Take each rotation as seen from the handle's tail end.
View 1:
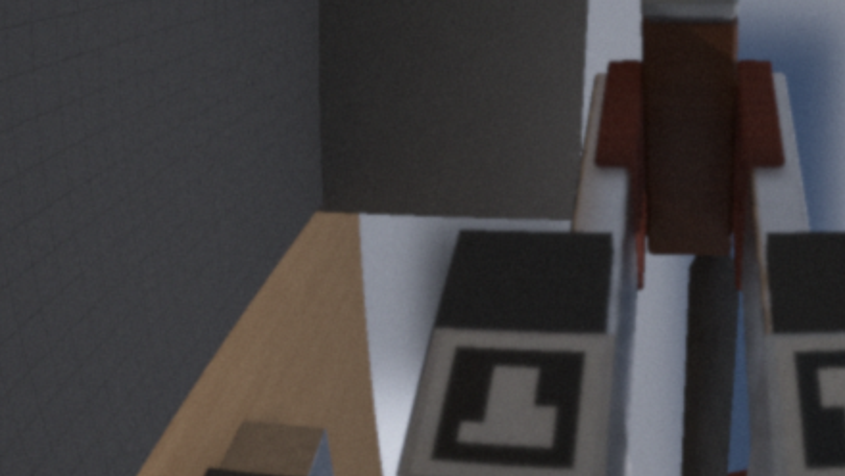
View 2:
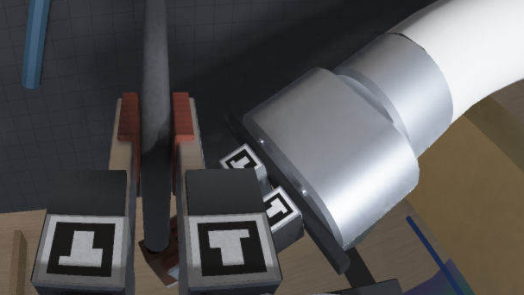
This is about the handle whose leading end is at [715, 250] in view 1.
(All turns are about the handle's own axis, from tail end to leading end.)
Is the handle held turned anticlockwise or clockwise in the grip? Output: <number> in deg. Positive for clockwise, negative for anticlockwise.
5
